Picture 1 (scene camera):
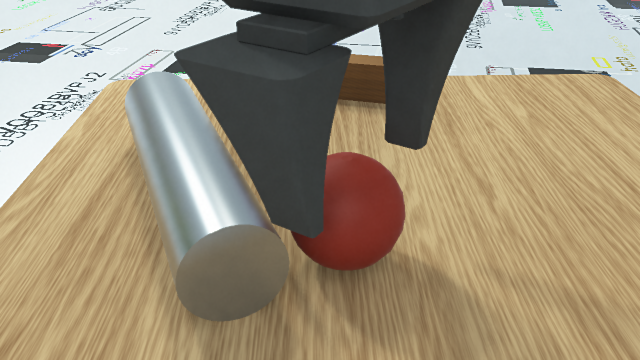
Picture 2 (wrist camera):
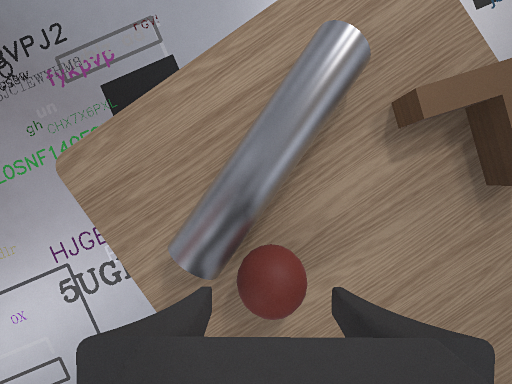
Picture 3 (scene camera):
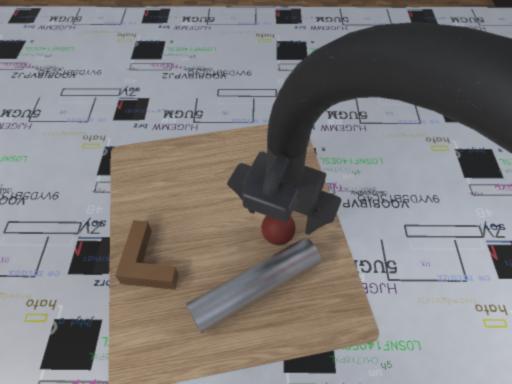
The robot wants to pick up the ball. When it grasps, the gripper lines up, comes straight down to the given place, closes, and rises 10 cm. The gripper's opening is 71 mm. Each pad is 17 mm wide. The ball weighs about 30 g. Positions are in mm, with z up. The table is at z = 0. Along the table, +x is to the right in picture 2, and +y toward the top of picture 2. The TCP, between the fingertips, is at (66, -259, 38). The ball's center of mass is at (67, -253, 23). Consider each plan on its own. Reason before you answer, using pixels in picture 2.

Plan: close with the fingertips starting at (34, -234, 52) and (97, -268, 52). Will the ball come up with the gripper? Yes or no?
Open fingertips: (214, 267) and (330, 330)
Their height above the table: 52 mm
Way in: clear.
Between the pads: nothing. They close 6 mm short of it.
Answer: No

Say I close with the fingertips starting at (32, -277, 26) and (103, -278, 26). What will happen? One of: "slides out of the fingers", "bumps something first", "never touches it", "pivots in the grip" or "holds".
Open fingertips: (218, 319) and (327, 319)
Their height above the table: 26 mm
Way in: clear.
The fingers overlap it by 13 mm from their tips.
They meet a corner or a slope.
That's too steep for friction to hold.
Answer: slides out of the fingers
